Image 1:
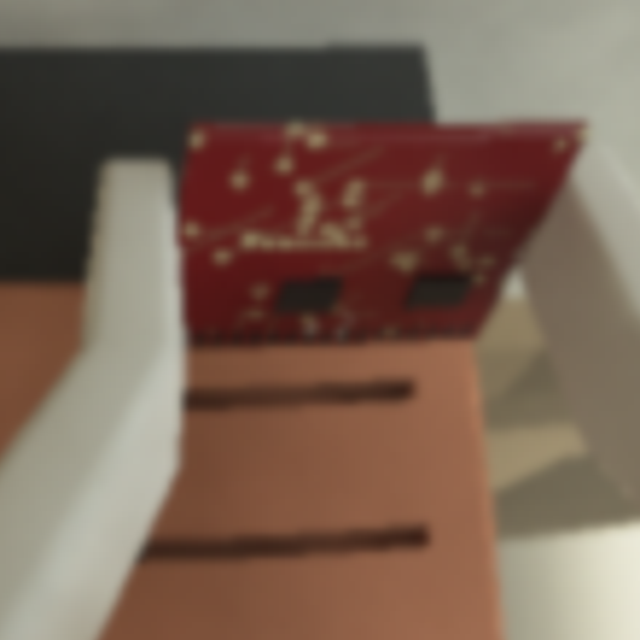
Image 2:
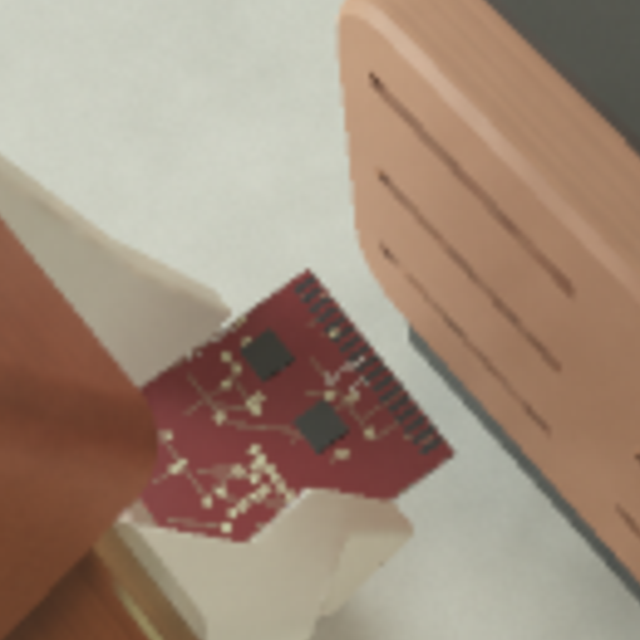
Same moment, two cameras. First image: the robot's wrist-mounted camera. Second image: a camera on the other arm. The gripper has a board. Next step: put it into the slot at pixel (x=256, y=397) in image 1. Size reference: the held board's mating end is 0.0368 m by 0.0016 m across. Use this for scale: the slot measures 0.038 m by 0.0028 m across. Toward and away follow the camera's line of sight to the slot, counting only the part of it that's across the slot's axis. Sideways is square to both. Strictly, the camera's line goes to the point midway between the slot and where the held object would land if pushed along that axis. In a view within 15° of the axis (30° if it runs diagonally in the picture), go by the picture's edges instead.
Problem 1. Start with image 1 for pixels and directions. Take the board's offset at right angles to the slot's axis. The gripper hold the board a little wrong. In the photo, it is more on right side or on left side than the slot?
Right side
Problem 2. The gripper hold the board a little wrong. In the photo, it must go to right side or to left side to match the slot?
Left side
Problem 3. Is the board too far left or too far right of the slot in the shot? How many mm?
Right, 3.7 mm
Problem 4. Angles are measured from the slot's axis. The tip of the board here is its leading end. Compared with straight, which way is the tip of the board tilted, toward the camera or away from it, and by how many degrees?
Toward the camera, 10°
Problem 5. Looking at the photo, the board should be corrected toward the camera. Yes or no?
Yes
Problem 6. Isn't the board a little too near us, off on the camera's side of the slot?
No
